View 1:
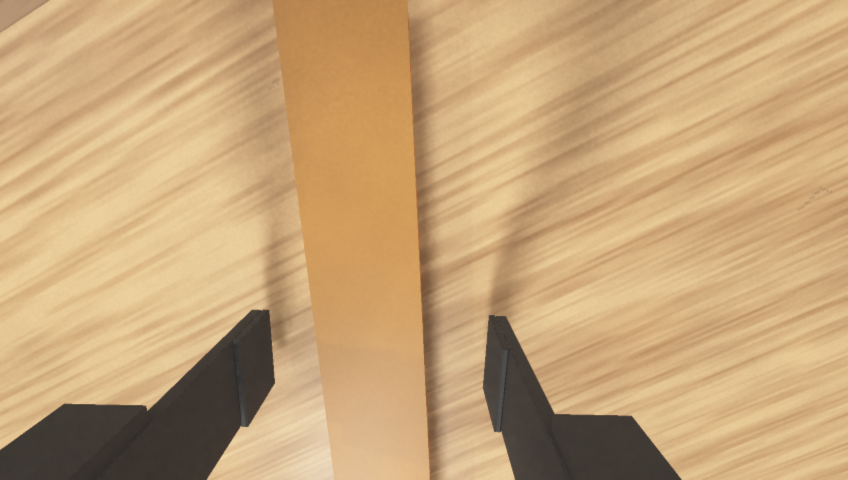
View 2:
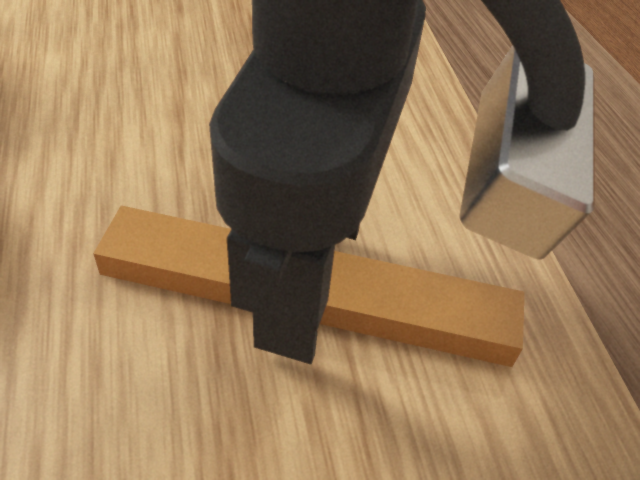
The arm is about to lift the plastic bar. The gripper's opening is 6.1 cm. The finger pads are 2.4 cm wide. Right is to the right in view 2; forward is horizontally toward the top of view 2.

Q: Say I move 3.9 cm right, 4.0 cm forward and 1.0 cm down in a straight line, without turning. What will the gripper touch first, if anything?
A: The plastic bar
